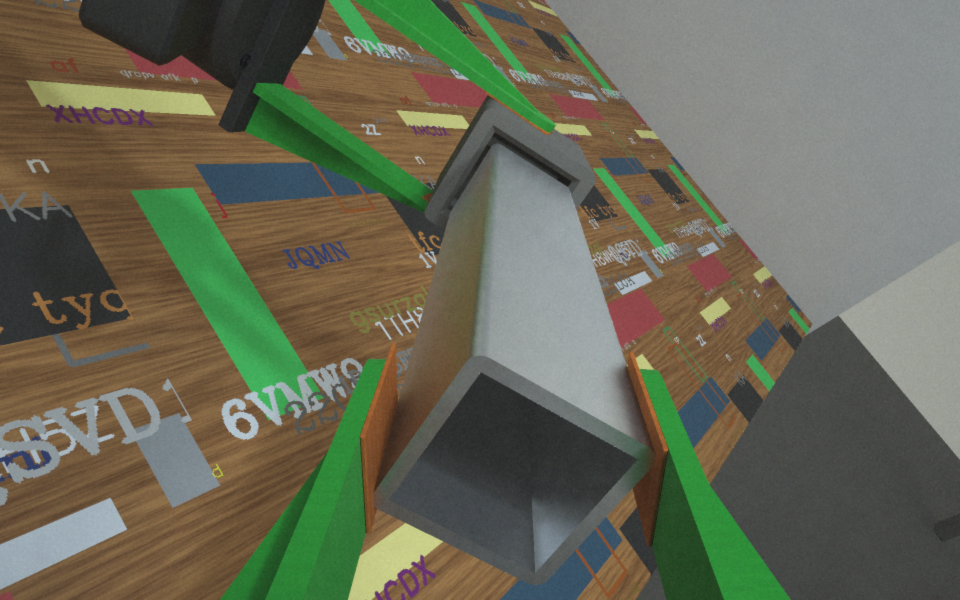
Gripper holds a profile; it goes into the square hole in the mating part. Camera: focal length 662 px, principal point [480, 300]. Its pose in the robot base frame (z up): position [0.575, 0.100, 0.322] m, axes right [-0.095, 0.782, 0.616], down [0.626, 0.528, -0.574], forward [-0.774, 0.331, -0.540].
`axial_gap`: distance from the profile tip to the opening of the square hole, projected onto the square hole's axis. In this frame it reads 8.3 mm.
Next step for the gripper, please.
It's lined up and straight, so slide it straight in.
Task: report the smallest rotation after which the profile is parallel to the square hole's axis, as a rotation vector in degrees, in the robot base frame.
[0, 0, 0]
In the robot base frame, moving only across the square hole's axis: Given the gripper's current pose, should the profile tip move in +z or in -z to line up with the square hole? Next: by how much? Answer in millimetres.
+z, 0.1 mm
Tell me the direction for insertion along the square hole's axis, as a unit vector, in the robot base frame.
[-0.96, 0.12, -0.24]
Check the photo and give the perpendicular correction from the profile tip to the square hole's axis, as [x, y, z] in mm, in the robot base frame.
[0.0, -0.2, 0.1]
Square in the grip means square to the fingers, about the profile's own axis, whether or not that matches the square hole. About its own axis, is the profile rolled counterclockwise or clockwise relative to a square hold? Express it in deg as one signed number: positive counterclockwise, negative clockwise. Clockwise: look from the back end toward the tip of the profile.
-30
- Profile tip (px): [509, 204]
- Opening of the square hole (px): [508, 196]
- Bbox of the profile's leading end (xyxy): [447, 140, 572, 262]
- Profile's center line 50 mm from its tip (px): [509, 257]
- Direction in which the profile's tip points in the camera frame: [0.04, -0.41, 0.91]
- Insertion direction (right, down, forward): [0.04, -0.41, 0.91]
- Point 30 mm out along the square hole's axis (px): [508, 223]
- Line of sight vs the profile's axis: 16 degrees
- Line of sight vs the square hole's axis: 15 degrees
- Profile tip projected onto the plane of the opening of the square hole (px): [509, 197]
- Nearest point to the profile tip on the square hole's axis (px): [508, 203]
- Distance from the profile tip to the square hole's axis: 0.2 mm
